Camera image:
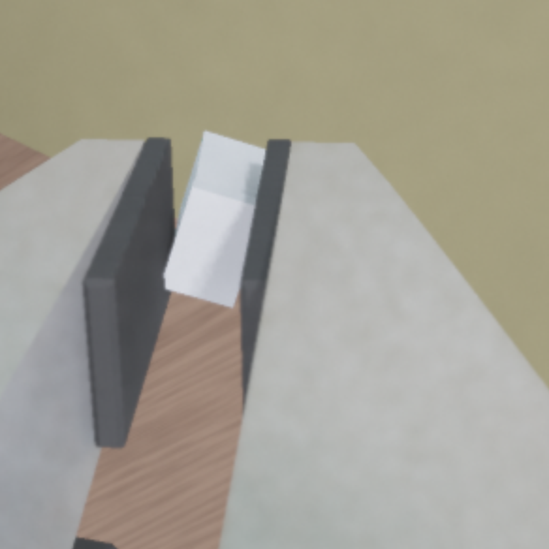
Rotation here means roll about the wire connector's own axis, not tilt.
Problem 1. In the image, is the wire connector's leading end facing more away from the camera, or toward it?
away
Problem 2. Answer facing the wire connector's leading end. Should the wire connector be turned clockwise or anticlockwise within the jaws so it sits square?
clockwise
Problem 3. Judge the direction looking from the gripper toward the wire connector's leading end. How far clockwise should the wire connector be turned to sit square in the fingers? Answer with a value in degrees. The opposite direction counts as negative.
-18
